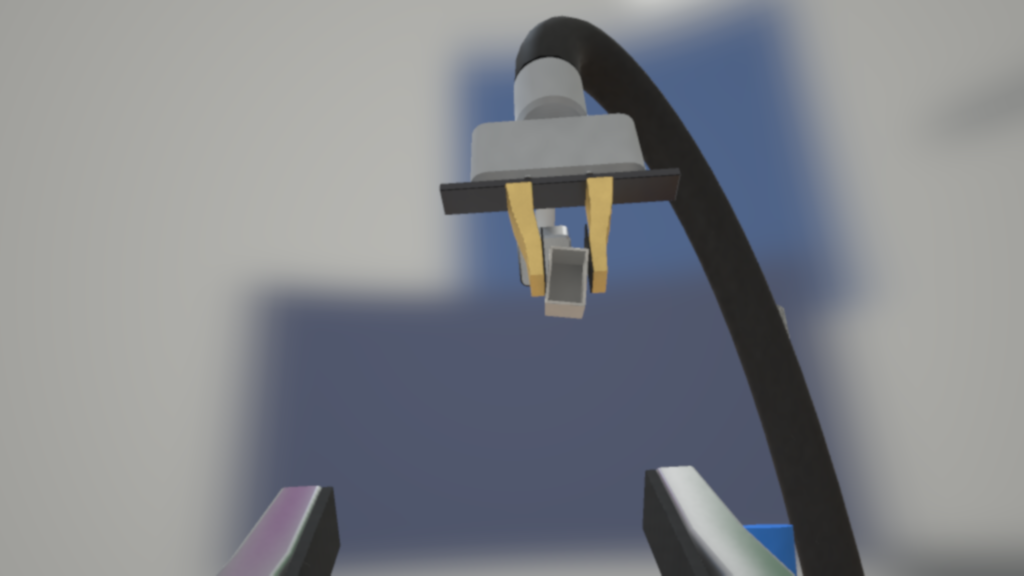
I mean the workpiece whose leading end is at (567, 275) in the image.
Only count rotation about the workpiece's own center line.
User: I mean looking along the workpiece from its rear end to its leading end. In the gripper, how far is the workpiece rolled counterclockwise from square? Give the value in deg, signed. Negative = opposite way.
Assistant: 9

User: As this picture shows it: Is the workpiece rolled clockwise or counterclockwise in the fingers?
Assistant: Clockwise
